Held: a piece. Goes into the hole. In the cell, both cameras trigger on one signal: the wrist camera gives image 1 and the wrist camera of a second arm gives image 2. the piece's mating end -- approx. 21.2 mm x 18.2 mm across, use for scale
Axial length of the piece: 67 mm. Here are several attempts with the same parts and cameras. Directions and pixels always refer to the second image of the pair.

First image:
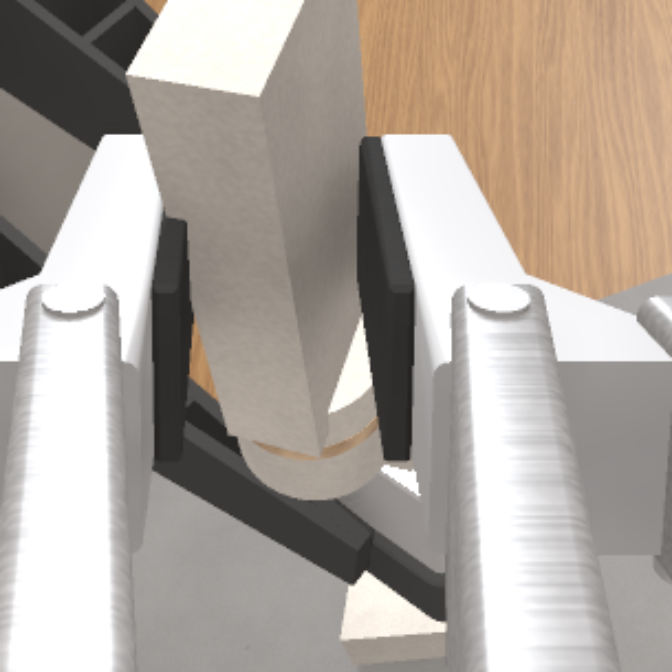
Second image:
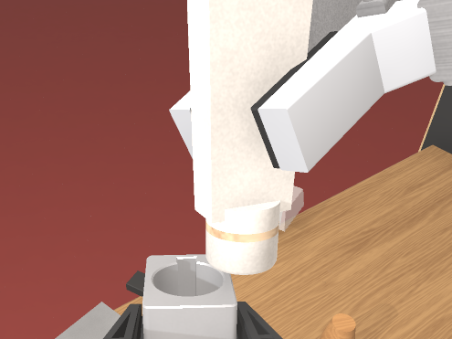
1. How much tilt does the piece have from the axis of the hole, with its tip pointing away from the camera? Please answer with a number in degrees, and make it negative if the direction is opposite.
0

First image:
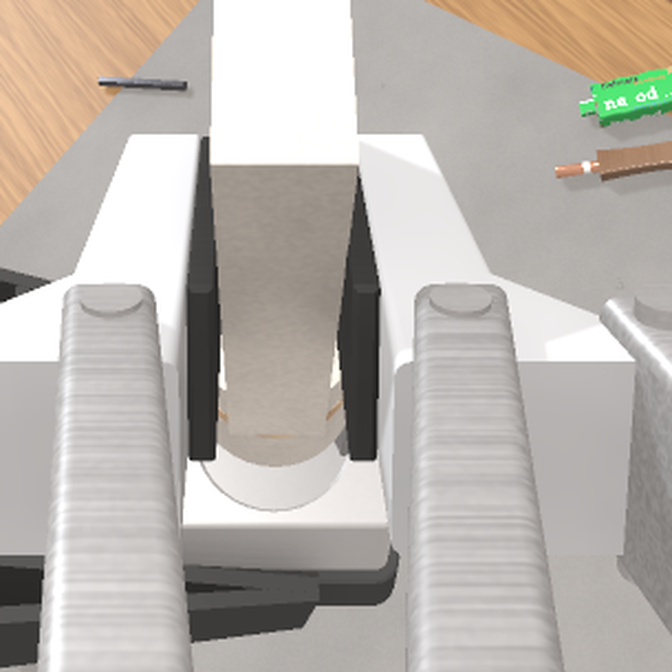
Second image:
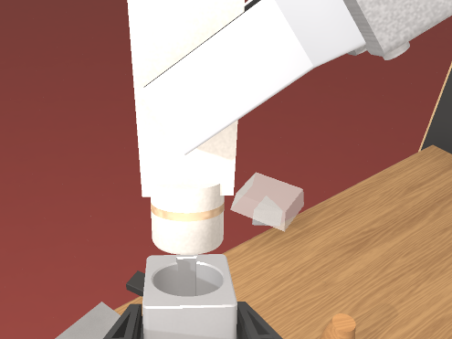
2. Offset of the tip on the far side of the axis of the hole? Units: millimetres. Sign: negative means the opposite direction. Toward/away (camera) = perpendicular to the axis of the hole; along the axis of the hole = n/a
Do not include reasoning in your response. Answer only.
0
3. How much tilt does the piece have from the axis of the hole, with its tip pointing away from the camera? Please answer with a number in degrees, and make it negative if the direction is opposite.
0

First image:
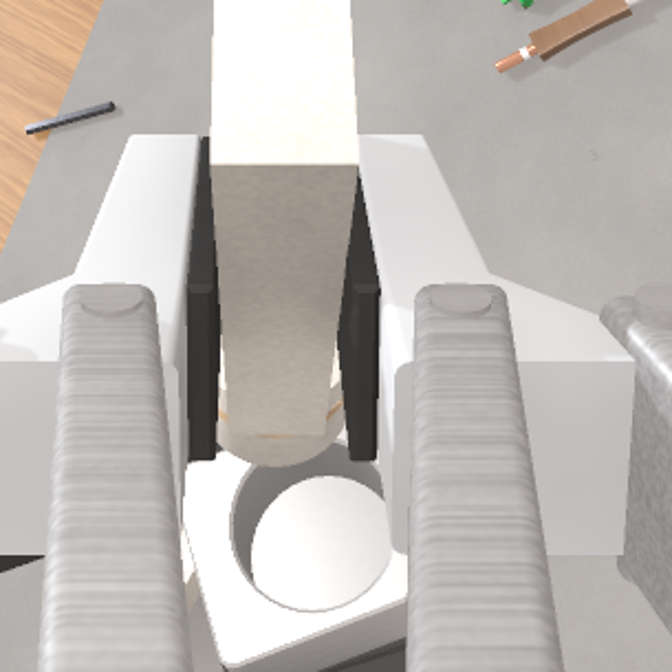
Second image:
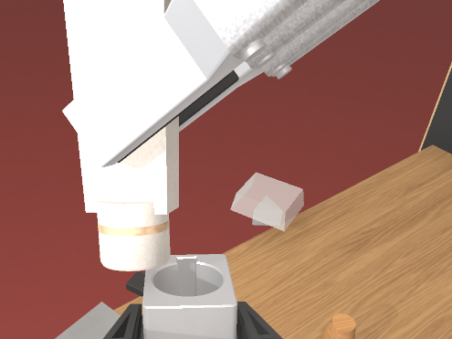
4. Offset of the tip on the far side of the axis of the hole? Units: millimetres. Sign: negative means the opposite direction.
1
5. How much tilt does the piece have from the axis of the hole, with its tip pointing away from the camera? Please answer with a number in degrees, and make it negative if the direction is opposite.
-10

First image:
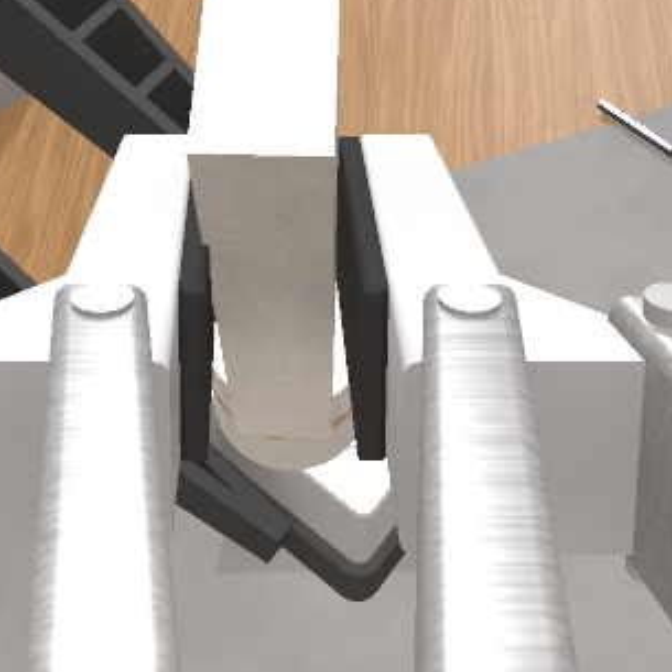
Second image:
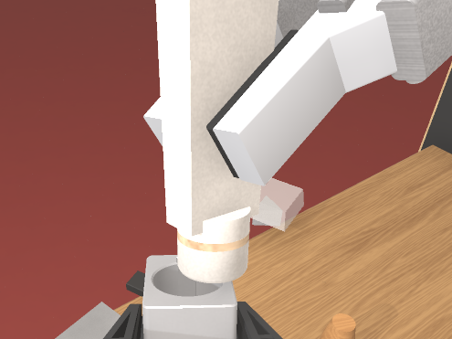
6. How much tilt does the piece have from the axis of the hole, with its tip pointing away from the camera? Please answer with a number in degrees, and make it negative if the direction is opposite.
2

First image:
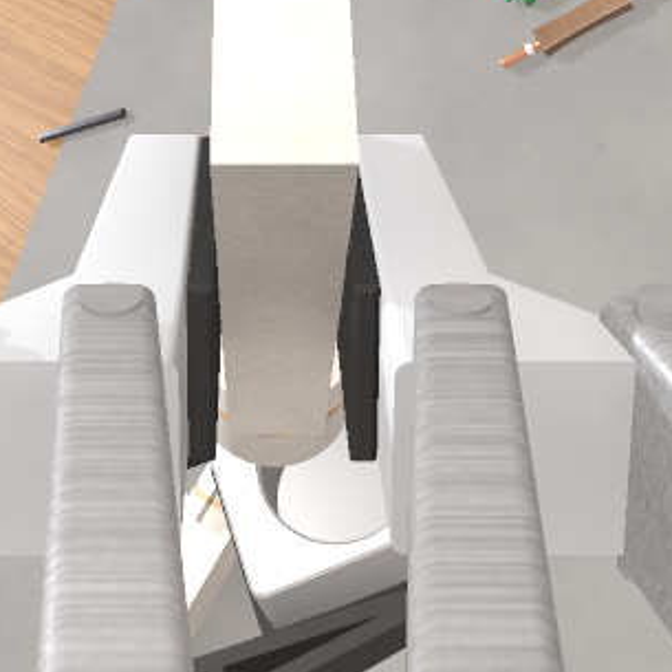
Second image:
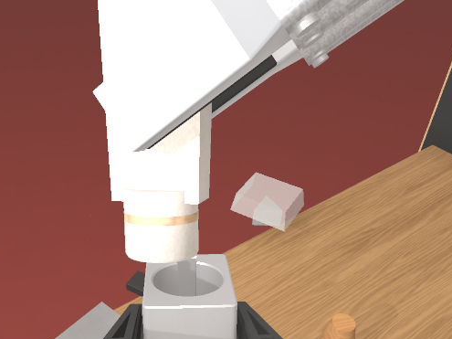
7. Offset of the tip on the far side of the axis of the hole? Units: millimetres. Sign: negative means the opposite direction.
-4
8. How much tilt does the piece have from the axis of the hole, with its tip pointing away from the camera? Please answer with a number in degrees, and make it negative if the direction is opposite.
-10

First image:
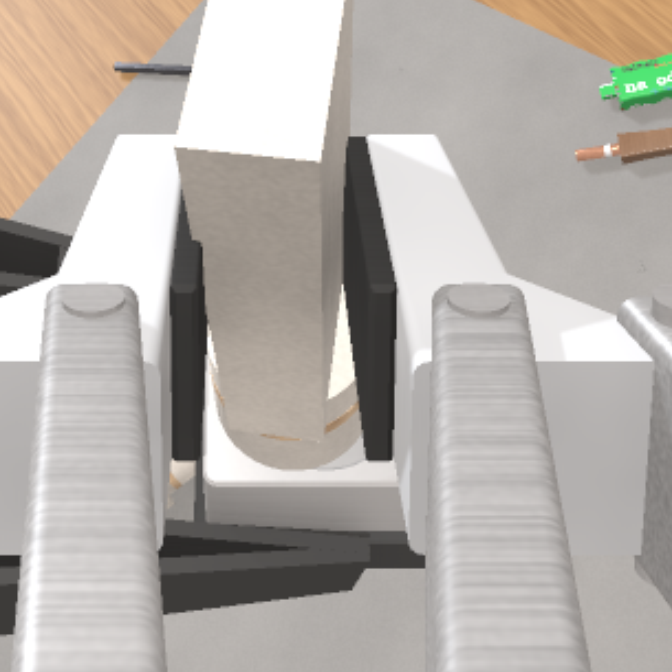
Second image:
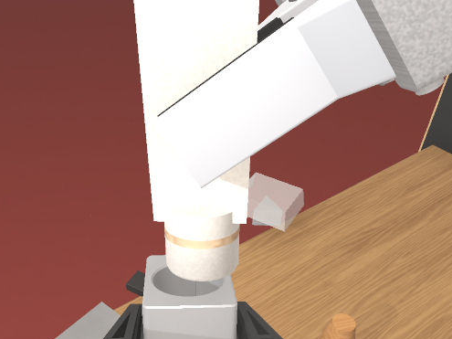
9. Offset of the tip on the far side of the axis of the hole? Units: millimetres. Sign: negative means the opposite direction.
-4
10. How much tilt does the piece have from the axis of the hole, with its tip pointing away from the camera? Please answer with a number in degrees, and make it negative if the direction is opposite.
3
